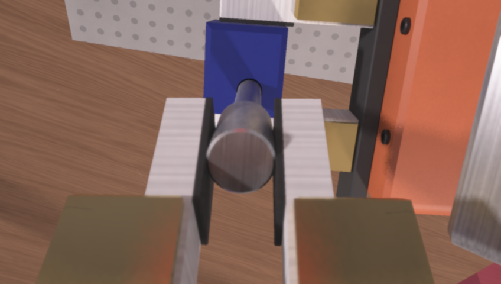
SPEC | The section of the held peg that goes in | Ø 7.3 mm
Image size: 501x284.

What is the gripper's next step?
It's lined up and straight, so guide it straight in.
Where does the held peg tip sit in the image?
(249, 92)
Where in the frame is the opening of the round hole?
(249, 91)
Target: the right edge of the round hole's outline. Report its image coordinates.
(262, 91)
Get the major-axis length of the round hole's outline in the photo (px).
26 px
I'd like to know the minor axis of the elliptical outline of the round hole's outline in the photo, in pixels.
25 px
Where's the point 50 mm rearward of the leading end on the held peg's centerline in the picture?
(243, 143)
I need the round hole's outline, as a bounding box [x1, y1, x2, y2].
[236, 78, 262, 103]
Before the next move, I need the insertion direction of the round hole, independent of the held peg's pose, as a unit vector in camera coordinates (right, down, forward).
[0.02, -0.31, 0.95]
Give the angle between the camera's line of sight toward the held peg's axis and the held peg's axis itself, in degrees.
11 degrees
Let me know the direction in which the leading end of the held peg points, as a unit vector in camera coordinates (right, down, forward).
[0.02, -0.31, 0.95]
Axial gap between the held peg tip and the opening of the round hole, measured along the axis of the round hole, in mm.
Can't tell exactly from nearly end-on: about 0 to 4 mm. A side view would help.
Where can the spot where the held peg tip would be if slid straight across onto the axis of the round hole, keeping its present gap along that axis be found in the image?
(249, 91)
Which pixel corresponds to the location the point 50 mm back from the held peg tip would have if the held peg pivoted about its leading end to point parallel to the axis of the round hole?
(243, 143)
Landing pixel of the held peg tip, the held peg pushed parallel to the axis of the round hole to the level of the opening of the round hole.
(249, 91)
